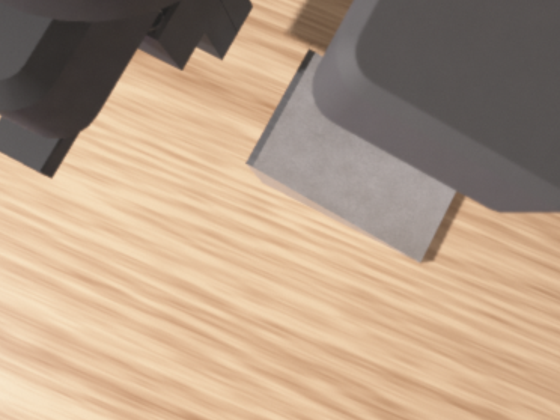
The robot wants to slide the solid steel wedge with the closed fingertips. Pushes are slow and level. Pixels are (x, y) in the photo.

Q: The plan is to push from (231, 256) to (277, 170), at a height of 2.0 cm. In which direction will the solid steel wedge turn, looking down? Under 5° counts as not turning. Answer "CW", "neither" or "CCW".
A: CW
